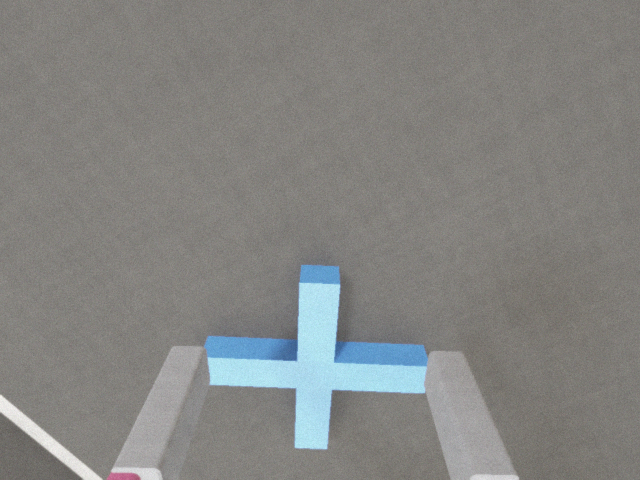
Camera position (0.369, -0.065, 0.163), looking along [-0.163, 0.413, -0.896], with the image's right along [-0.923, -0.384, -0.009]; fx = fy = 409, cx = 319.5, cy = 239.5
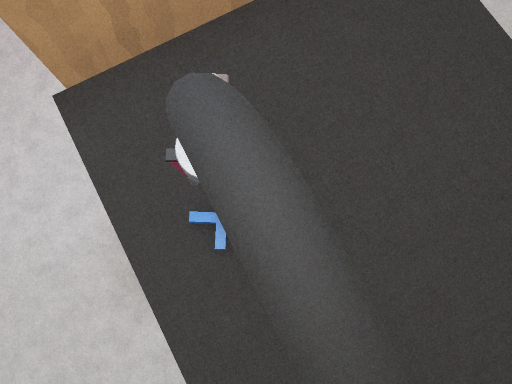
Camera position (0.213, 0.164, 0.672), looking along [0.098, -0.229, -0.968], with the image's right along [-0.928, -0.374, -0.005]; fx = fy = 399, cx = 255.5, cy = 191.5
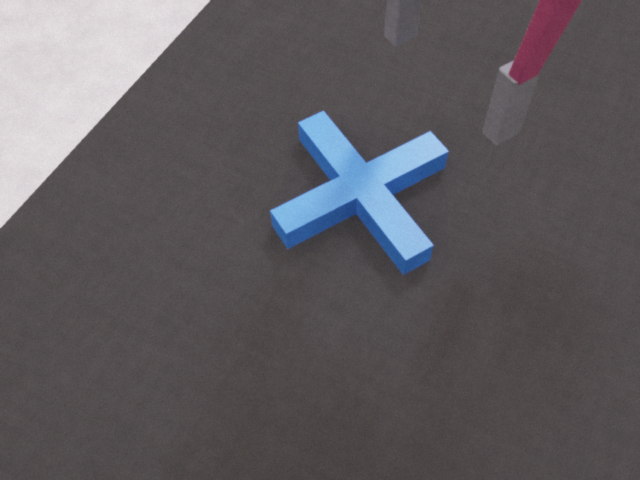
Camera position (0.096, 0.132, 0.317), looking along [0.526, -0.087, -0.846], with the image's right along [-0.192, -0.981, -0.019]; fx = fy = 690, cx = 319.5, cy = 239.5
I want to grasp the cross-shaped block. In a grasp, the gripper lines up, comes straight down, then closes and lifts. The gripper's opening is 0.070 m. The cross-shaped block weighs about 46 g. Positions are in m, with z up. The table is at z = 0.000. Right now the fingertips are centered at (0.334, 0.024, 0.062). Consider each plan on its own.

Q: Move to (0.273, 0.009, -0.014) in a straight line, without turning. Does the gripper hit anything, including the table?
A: Yes.

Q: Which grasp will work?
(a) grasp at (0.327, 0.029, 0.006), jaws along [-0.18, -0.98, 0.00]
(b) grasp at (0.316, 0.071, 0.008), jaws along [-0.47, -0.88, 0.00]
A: (b)

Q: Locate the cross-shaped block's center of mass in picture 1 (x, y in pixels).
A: (315, 364)

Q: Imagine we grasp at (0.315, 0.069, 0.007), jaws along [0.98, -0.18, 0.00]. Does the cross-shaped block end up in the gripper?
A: Yes

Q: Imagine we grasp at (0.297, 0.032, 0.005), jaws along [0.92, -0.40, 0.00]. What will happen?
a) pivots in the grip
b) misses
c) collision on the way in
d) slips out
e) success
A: c

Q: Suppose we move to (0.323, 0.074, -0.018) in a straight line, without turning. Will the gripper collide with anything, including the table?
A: Yes.

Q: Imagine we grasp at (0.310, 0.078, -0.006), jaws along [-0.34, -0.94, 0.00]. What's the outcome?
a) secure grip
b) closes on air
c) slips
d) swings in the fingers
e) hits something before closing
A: e

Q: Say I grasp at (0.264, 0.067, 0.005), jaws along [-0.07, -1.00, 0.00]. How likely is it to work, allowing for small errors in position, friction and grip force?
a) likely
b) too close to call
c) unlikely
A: b

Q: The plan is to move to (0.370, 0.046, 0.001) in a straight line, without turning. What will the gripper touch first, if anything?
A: The cross-shaped block
